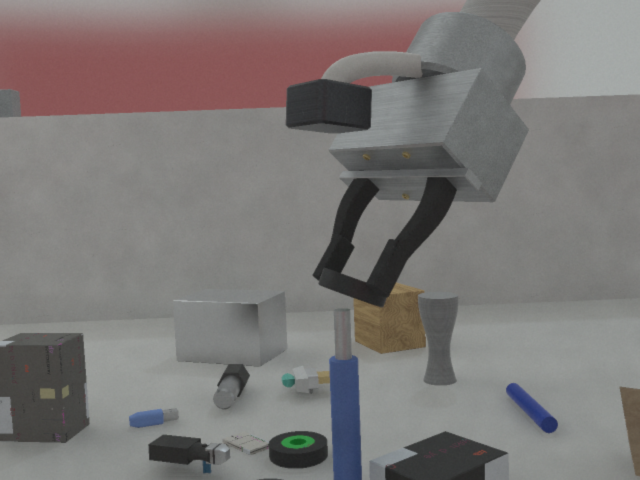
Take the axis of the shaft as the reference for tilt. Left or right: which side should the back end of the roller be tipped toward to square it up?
Left

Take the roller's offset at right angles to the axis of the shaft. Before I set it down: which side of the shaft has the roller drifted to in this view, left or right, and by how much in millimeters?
Right, 5.1 millimeters

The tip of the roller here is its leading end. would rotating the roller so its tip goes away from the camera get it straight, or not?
yes

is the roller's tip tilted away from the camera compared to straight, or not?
no
